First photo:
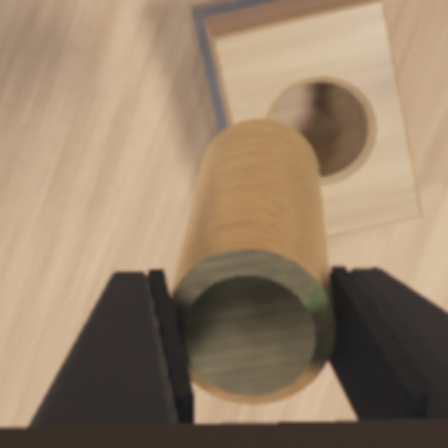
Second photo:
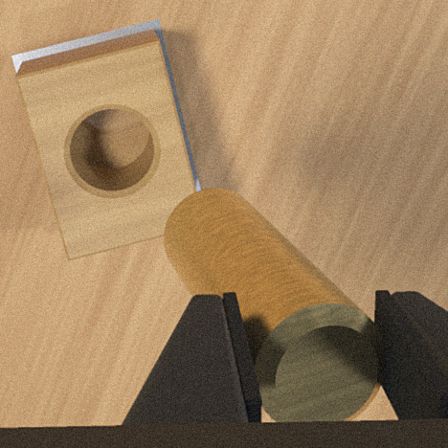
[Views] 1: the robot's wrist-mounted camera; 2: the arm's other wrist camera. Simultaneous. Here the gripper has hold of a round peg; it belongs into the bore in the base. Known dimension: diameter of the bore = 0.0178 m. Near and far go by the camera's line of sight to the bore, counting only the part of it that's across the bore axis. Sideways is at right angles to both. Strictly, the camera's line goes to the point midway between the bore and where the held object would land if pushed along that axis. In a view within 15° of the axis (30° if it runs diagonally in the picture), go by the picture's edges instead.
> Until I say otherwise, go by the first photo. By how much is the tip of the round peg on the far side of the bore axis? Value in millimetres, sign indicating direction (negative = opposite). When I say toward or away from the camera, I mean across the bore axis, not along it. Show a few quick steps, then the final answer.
The first photo: tip at (259, 172), bore at (320, 131)
The second photo: tip at (209, 232), bore at (112, 151)
Let g be the gap along the axis, d the offset away from the first photo's camera, and s the offset to the right in the first photo
s ≈ -11.4 mm
In the first photo it looks 0.4 mm out along the axis: 0.31 g + 0.95 d + 0.08 s = 0.4
In the second photo it looks 15.4 mm out along the axis: 0.23 g - 0.89 d + 0.4 s = 15.4
Solving: g = 40.7 mm, d = -11.9 mm
So: -11.9

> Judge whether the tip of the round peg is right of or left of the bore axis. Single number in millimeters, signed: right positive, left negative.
-11.4

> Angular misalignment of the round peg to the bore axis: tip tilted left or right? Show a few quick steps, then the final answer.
Tip at (259, 172)
50 mm back along its center line: (250, 311)
If it were straight, that would be at (315, 313)
The difference has a component of 56.9 px left
At about 9.66 px/mm, that's 56.9 / 9.66 = 5.9 mm
Its back end leans asin(5.9 / 50) = 7° that way, so its tip points right
So: right
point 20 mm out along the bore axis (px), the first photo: (340, 163)
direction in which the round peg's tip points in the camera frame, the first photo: [0.15, -0.24, 0.96]
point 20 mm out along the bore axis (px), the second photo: (114, 176)
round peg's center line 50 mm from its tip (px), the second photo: (309, 354)
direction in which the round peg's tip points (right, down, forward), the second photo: [-0.22, -0.24, 0.95]
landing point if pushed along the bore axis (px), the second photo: (186, 172)
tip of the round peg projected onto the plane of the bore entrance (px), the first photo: (233, 105)
